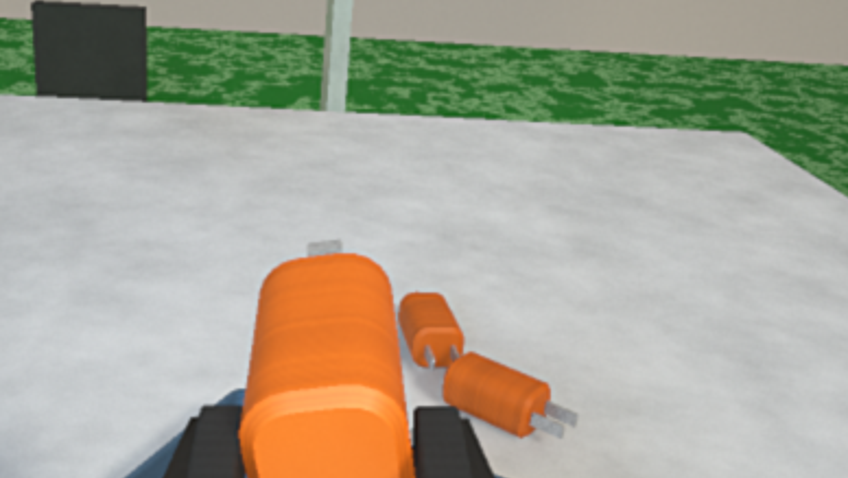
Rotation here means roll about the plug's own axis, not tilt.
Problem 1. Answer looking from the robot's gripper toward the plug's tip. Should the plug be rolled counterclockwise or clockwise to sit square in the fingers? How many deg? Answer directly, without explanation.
clockwise, 8 deg
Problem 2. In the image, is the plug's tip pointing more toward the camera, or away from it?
away
